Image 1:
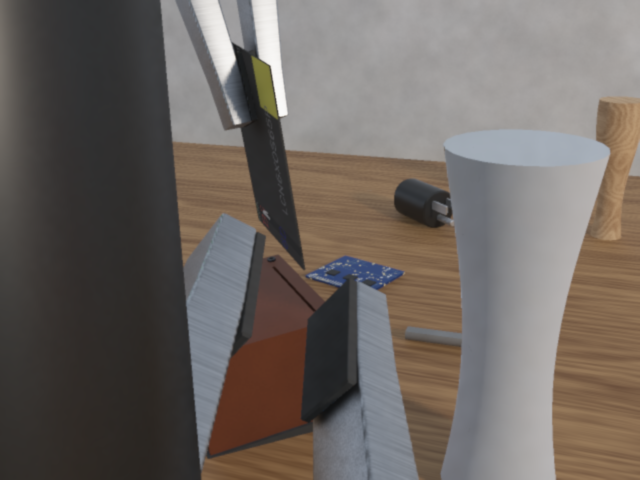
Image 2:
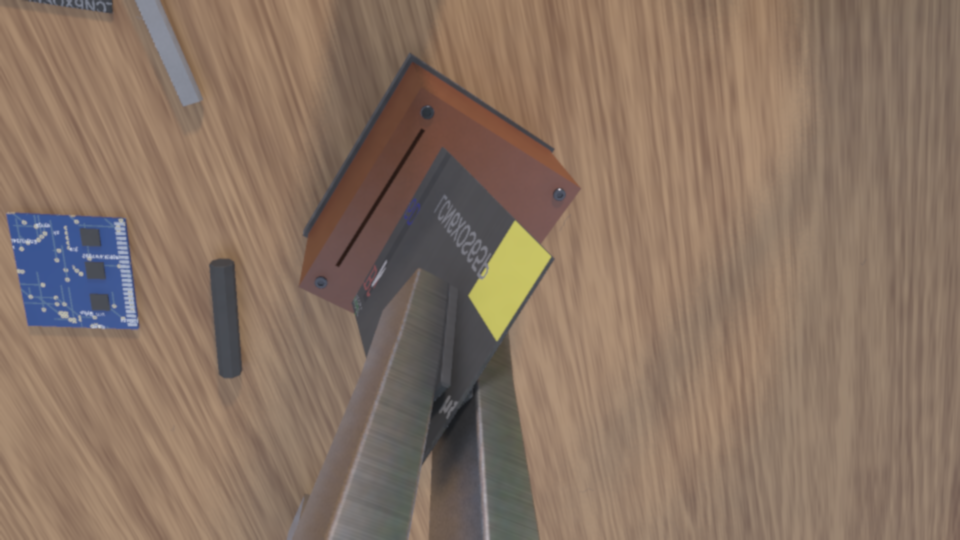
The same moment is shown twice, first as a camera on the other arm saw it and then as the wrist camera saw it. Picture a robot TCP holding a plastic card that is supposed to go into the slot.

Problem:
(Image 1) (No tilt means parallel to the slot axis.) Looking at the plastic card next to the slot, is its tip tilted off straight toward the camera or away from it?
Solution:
Its tip is tilted off away from the camera.

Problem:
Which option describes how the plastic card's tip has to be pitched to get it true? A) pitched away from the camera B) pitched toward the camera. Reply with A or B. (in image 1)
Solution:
B

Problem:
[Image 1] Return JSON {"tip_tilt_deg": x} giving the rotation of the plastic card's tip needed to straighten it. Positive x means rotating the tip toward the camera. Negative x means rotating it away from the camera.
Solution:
{"tip_tilt_deg": 7}

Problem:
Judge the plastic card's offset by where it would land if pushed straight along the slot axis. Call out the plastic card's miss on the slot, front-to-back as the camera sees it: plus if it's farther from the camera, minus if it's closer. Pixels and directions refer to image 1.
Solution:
-3.9 mm

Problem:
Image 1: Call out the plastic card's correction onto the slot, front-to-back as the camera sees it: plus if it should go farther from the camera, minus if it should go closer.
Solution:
+3.9 mm

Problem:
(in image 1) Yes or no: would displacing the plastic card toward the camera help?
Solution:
No

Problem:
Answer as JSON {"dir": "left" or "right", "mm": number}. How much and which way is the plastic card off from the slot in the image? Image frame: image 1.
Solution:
{"dir": "left", "mm": 2.9}

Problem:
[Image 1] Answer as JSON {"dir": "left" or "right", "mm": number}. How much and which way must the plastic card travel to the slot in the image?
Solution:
{"dir": "right", "mm": 2.9}

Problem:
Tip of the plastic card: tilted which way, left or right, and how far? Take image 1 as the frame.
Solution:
3° to the right
